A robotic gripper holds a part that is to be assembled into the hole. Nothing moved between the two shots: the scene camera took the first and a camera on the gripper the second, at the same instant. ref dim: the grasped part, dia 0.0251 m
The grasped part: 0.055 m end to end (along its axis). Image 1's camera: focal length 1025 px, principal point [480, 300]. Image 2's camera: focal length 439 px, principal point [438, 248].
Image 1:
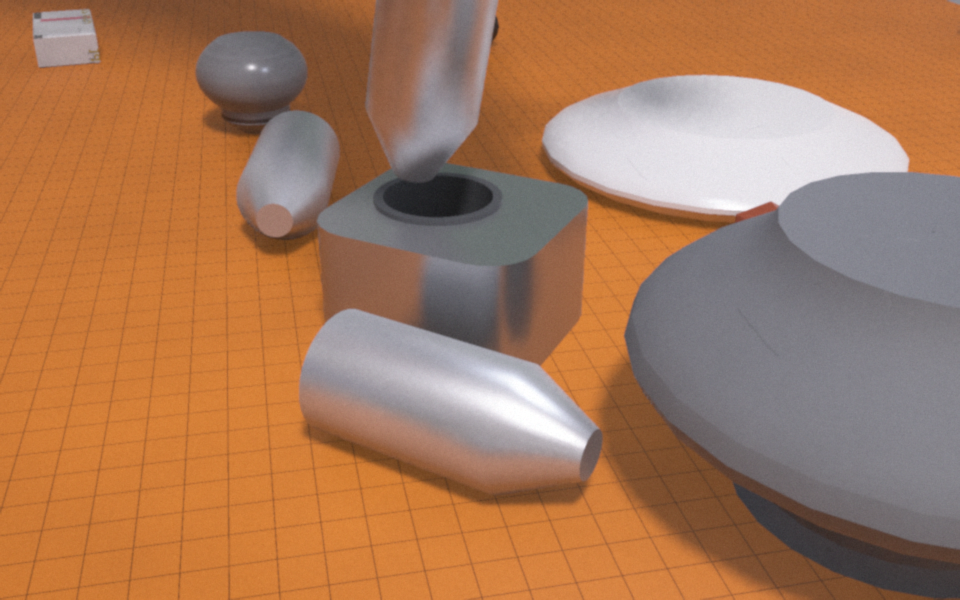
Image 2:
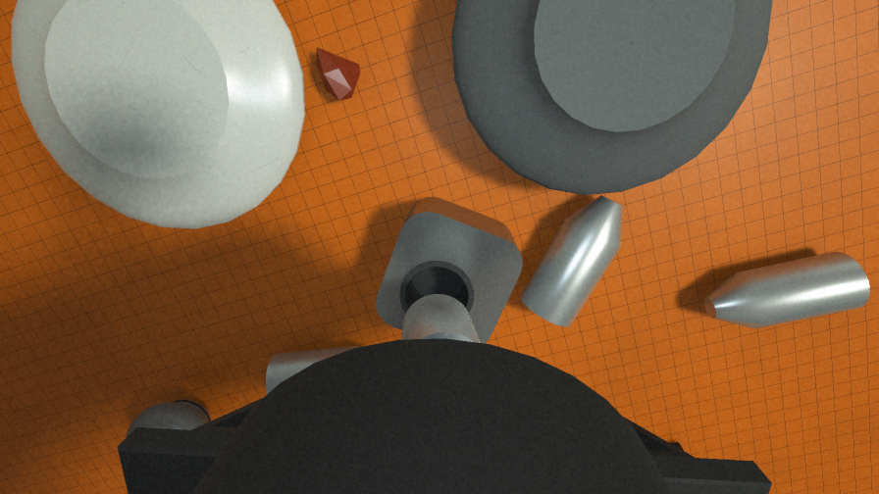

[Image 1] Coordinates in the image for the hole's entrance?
[438, 195]
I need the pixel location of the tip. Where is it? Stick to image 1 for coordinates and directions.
[413, 172]
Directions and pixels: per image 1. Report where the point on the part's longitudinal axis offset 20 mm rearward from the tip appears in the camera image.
[424, 91]
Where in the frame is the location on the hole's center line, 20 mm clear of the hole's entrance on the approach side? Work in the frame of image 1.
[437, 111]
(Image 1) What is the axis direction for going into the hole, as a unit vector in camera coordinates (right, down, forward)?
[-0.01, 0.88, 0.47]
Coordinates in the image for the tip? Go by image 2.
[435, 315]
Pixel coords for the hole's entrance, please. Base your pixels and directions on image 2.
[436, 296]
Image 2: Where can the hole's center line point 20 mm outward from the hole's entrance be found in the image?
[434, 319]
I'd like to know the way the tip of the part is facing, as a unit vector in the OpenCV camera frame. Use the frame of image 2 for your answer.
[-0.05, -0.15, 0.99]
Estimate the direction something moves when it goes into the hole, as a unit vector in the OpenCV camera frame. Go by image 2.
[0.04, -0.31, 0.95]
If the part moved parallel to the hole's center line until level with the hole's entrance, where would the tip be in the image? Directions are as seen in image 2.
[435, 309]
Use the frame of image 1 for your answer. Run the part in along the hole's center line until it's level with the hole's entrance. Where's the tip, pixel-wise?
[414, 194]
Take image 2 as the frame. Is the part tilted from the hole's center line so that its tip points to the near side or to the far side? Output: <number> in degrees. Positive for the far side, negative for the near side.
9
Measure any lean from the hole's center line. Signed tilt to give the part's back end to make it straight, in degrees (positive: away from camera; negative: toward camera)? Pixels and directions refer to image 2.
+9°
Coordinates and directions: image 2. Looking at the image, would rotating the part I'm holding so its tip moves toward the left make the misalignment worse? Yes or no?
Yes
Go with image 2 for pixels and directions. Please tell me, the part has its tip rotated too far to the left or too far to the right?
Too far to the left.
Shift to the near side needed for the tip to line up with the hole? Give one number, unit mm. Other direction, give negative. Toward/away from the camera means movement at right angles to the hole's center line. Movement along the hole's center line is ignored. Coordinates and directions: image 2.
5.6
